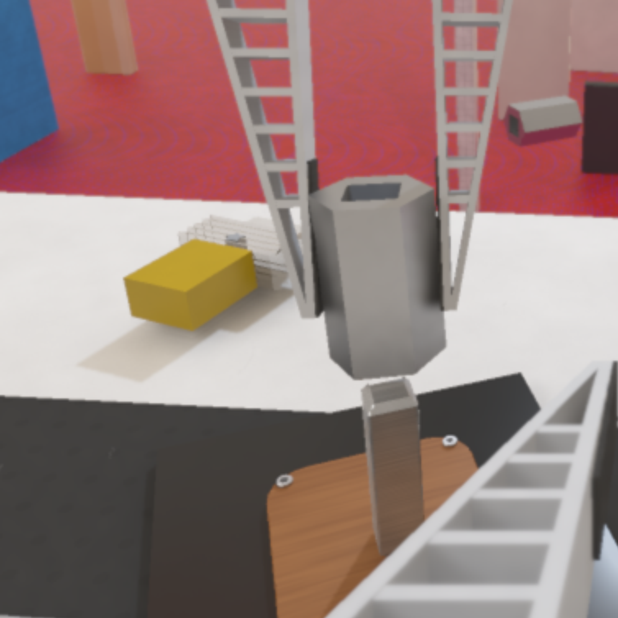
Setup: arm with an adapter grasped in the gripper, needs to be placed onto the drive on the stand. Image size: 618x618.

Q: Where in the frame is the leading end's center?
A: (389, 353)

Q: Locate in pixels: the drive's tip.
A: (388, 390)

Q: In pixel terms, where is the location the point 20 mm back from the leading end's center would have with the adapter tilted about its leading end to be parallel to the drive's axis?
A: (384, 286)

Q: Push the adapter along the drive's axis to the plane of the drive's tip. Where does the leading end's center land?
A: (391, 385)

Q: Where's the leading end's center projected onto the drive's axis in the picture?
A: (386, 358)

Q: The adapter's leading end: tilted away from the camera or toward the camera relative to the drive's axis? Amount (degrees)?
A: 5.6° toward

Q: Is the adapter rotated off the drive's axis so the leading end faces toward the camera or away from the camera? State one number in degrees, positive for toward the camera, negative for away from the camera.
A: 5.6

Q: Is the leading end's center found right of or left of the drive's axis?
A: right

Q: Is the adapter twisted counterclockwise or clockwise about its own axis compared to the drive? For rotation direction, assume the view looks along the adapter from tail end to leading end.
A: clockwise

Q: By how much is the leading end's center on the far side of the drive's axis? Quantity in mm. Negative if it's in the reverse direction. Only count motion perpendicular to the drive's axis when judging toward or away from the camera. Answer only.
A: 2

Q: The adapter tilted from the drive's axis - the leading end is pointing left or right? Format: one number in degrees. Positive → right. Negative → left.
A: 1.7

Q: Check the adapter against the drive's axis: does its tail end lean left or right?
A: left

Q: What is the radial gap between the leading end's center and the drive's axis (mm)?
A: 2
